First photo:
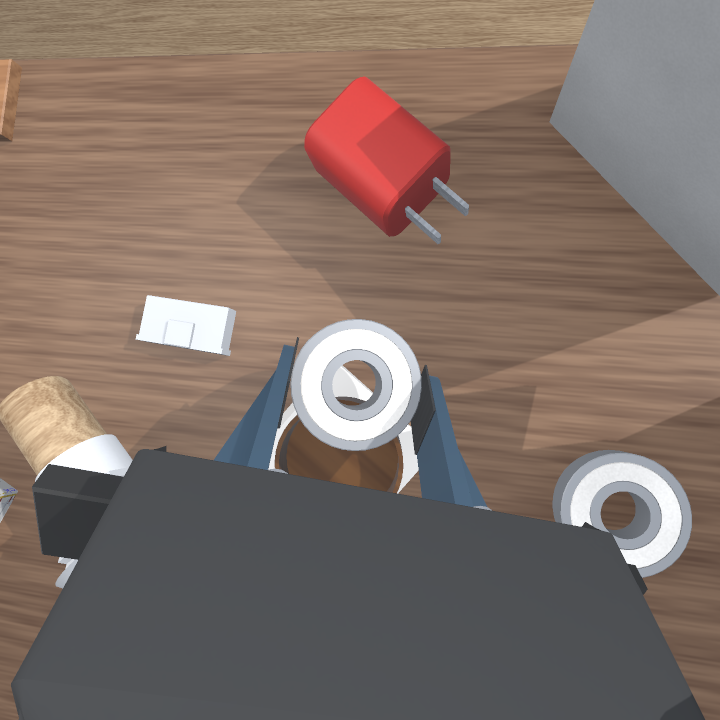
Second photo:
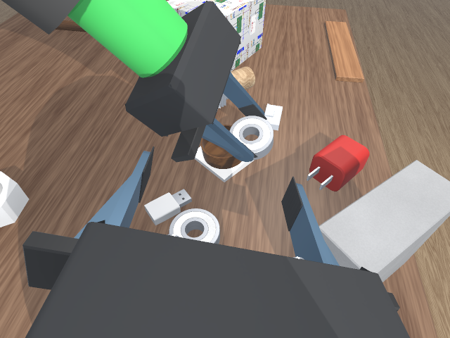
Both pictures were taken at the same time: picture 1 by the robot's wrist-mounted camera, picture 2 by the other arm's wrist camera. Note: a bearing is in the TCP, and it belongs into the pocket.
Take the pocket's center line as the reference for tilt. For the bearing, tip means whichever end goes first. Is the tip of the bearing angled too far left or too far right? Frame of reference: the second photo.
Too far right

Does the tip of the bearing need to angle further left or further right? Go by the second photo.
Further left

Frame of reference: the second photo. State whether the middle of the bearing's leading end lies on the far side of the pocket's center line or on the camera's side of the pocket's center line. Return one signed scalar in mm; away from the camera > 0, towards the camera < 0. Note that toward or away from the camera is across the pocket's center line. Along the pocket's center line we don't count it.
-7.4

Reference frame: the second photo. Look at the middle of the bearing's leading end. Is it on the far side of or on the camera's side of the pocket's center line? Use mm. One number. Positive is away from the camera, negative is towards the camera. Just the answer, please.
-7.4

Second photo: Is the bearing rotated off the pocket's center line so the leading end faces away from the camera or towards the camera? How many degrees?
away, 10°

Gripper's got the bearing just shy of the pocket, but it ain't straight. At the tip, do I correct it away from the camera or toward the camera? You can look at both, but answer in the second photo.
Toward

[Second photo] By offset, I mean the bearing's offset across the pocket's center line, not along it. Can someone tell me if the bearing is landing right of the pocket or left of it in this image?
It's landing right of it.

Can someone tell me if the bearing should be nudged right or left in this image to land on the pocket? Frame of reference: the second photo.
It should be nudged left.
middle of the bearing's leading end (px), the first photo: [352, 382]
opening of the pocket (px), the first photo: [338, 464]
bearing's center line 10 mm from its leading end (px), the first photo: [356, 384]
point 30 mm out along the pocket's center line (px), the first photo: [326, 489]
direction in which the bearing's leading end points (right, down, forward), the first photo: [-0.13, -0.02, 0.99]
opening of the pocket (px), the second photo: [223, 140]
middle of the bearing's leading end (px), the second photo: [251, 141]
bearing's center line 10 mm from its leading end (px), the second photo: [251, 134]
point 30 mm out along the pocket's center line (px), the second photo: [219, 115]
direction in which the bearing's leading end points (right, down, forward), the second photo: [0.13, 0.45, 0.88]
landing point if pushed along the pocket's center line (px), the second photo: [251, 144]
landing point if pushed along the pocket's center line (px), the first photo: [353, 381]
